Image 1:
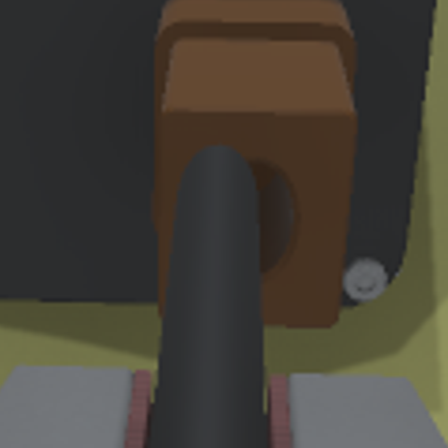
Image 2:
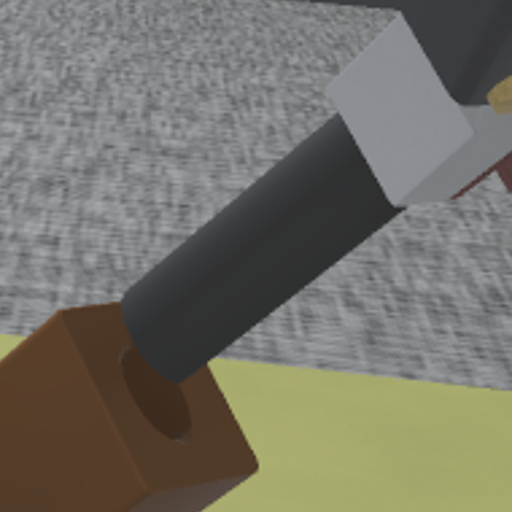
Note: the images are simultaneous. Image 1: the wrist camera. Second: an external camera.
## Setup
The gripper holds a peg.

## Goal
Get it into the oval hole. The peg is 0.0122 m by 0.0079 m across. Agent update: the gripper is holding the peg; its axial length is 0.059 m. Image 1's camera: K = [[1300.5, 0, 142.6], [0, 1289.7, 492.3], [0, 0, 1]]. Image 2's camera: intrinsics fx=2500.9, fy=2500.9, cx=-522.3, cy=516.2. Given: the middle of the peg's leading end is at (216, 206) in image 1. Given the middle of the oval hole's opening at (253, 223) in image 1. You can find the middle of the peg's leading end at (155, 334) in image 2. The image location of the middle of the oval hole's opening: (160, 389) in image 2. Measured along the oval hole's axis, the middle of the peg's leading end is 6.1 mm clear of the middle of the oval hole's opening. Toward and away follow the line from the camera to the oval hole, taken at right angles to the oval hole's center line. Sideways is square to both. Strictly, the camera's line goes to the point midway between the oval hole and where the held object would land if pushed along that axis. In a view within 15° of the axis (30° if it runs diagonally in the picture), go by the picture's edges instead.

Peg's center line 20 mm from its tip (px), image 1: (213, 288)
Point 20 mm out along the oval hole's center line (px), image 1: (255, 303)
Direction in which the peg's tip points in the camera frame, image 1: [0.06, -0.54, 0.84]
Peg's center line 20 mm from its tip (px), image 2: (277, 236)
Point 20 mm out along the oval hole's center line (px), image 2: (279, 296)
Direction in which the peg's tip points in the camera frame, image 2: [-0.42, 0.46, 0.78]
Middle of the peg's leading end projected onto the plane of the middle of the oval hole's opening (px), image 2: (121, 362)
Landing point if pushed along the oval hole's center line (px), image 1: (217, 185)
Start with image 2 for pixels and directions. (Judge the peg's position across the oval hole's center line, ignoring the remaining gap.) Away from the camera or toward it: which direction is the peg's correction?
Away from the camera.
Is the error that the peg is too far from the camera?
No
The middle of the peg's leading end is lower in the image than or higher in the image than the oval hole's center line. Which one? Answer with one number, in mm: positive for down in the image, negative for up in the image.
-5
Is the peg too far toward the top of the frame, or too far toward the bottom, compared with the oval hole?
Too far toward the top
